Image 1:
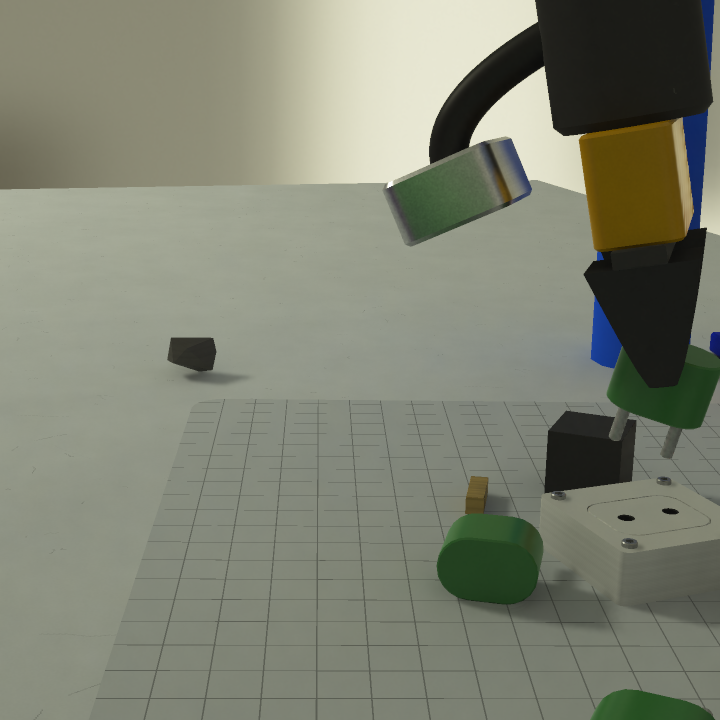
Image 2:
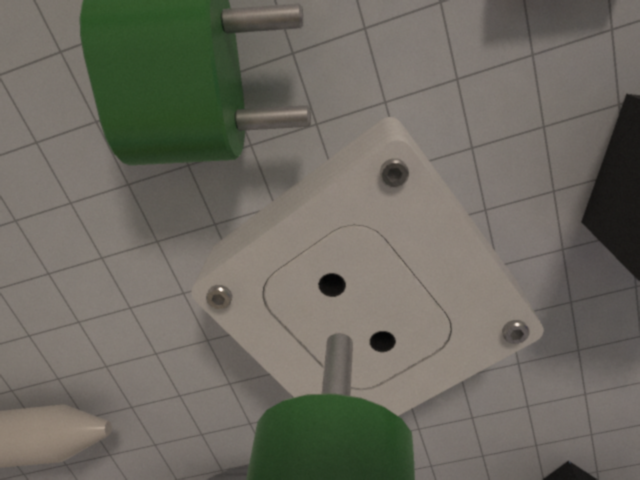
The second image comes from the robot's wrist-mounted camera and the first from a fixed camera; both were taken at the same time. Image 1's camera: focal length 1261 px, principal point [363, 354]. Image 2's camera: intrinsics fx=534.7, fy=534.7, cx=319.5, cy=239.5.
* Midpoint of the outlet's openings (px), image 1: [648, 514]
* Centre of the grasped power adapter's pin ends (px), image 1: [639, 447]
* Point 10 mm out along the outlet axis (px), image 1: [650, 488]
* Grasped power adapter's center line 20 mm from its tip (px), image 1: [657, 397]
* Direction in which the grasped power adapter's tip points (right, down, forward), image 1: [-0.23, 0.90, 0.36]
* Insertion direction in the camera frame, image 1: [-0.02, 0.97, 0.26]
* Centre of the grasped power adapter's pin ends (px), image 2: [339, 374]
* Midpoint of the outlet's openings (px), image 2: [357, 314]
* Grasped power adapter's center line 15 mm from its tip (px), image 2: [334, 454]
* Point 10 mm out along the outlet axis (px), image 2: [359, 340]
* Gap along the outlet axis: 26.5 mm
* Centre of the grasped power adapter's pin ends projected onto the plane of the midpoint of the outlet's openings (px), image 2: [340, 295]
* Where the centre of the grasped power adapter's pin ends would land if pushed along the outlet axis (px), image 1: [634, 516]
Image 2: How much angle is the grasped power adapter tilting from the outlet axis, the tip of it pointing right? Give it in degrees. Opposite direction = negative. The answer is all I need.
3
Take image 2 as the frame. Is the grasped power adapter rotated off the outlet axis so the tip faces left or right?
Right
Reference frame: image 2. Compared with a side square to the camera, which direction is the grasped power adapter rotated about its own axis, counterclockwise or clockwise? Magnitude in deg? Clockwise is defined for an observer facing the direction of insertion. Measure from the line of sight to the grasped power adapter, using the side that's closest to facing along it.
Counterclockwise, 2°
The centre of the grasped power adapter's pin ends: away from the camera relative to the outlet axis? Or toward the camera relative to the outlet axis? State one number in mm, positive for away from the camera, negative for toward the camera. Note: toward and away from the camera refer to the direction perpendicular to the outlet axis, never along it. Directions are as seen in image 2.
-4.9
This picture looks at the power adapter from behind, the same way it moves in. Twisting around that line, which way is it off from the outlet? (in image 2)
Clockwise.
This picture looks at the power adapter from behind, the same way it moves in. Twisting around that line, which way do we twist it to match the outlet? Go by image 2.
Counterclockwise.
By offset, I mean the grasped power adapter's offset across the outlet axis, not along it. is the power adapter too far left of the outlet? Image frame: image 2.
yes
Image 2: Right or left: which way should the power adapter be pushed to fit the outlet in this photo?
It should be pushed to the right.
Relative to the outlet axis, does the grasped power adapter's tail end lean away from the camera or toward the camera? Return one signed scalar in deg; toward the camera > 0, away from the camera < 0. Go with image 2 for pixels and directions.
-14
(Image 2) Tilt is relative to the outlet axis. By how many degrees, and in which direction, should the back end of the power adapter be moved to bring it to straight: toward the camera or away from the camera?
14°, toward the camera
